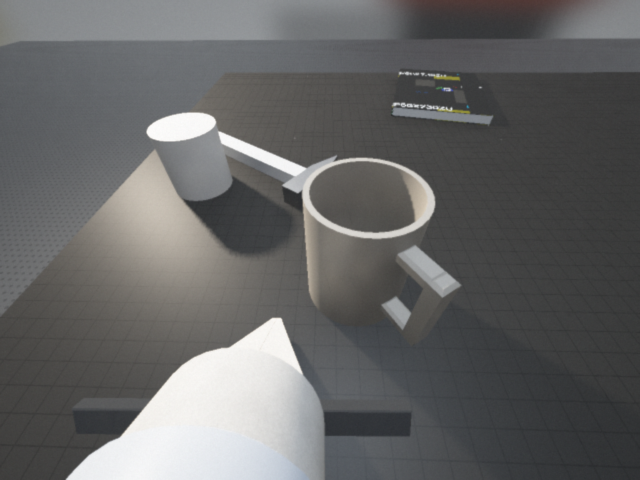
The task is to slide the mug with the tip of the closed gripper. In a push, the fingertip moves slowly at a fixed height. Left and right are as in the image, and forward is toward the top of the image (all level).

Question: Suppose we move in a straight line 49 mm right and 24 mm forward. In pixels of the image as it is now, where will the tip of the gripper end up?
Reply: (347, 291)

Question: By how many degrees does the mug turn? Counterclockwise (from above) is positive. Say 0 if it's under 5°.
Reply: 0

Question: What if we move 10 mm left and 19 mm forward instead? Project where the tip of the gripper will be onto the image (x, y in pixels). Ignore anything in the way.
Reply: (265, 297)
